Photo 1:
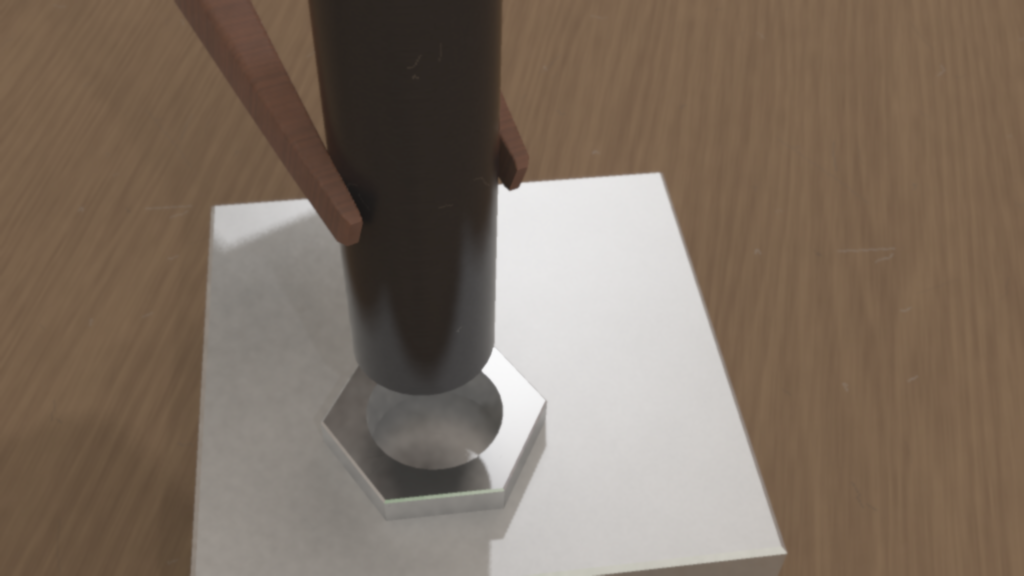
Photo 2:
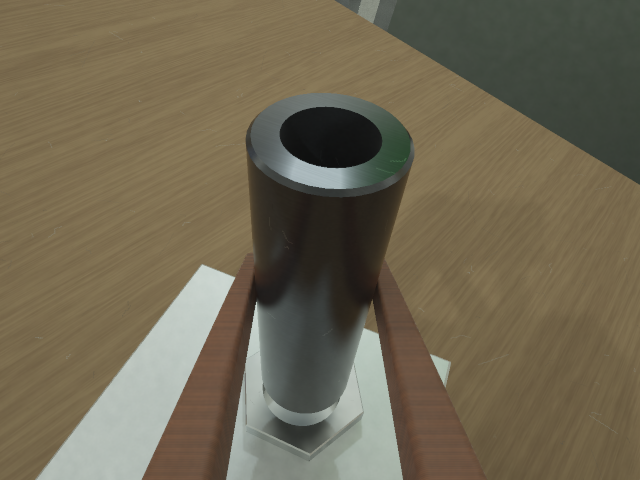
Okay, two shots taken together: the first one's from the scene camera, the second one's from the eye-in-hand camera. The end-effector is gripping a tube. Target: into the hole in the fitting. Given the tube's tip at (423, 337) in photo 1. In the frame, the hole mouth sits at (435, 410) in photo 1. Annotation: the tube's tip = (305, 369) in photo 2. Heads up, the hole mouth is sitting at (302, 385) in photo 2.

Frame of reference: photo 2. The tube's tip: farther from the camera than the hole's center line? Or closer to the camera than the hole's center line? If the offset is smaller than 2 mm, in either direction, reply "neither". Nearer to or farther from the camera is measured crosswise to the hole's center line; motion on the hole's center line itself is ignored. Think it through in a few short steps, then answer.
Photo 2: leading end at (305, 369), hole at (302, 385)
Photo 1: leading end at (423, 337), hole at (435, 410)
Let g be the gap along the axis, d the offset away from photo 2's camera, and s the offset to the right in photo 2
s ≈ 0.4 mm
In photo 2 it looks 4.3 mm out along the axis: 0.39 g + 0.92 d = 4.3
In photo 1 it looks 12.7 mm out along the axis: 0.58 g - 0.76 d - 0.29 s = 12.7
Solving: g = 18.1 mm, d = -3.0 mm
Answer: closer

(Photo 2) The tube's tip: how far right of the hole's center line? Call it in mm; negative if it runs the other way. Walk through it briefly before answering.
Leading end at (305, 369), hole at (302, 385)
Gap along the axis ≈ 18.2 mm
Pushed straight in, it lands at (302, 394)
Its miss has a component of 1.3 px right
Scale that way ≈ 3.16 px/mm
Offset = 1.3 / 3.16 = 0.4 mm
Answer: 0.4
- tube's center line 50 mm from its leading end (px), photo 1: (412, 113)
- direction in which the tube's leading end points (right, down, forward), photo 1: [-0.03, 0.66, 0.75]
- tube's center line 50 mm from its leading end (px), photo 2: (317, 258)
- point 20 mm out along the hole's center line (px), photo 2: (305, 356)
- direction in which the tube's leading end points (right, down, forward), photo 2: [-0.06, 0.66, 0.75]
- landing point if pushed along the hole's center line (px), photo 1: (426, 399)
